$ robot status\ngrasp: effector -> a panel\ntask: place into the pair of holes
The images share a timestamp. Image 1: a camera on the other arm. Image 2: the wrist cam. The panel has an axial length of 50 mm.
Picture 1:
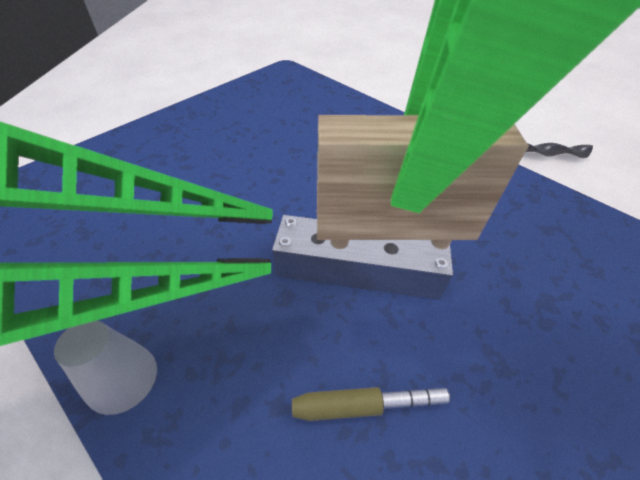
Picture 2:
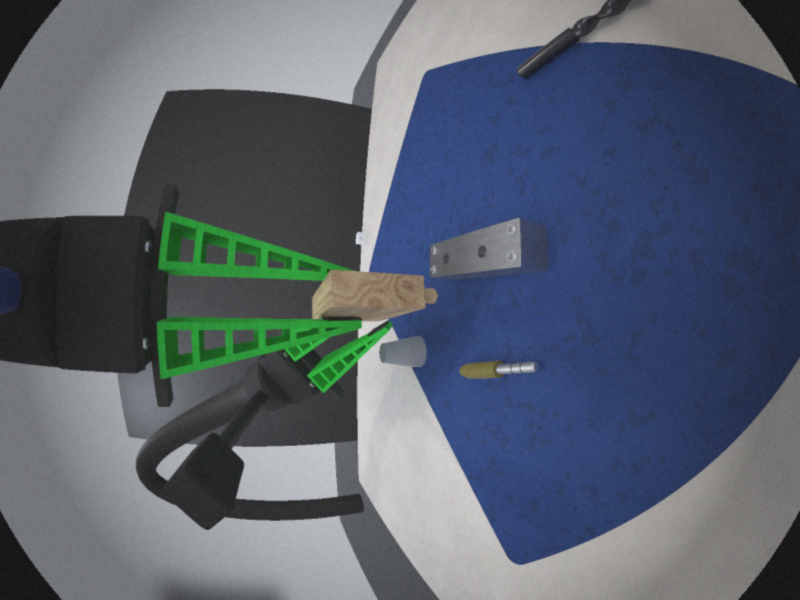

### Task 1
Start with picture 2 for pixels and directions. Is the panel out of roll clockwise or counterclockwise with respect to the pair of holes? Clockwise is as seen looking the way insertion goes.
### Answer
Counterclockwise
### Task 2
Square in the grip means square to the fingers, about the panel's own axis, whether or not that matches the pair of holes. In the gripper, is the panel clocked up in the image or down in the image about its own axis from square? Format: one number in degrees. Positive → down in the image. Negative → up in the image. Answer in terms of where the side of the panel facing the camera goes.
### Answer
-10
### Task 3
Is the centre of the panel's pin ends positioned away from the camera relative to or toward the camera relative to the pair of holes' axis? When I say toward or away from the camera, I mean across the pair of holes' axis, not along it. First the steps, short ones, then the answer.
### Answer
Picture 2: leading end at (415, 302), pair of holes at (462, 255)
Picture 1: leading end at (389, 243), pair of holes at (354, 243)
Let g be the gap along the axis, d the offset away from picture 2's camera, and s the offset downward in picture 2
s ≈ 29.6 mm
In picture 2 it looks 20.6 mm out along the axis: 0.81 g + 0.59 d - 0.06 s = 20.6
In picture 1 it looks 13.3 mm across the axis (right is positive): -0.99 d - 0.1 s = 13.3
Solving: g = 39.6 mm, d = -16.4 mm
Answer: Toward
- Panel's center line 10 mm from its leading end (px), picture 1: (394, 225)
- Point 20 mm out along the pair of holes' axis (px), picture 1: (358, 216)
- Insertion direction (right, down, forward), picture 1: [-0.02, 0.65, 0.76]
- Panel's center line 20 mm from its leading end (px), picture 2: (379, 301)
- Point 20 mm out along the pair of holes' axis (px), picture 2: (436, 251)
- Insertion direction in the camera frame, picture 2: [0.91, 0.04, 0.41]
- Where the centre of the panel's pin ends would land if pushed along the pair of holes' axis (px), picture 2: (474, 305)
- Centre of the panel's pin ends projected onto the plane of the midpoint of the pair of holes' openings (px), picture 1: (375, 298)
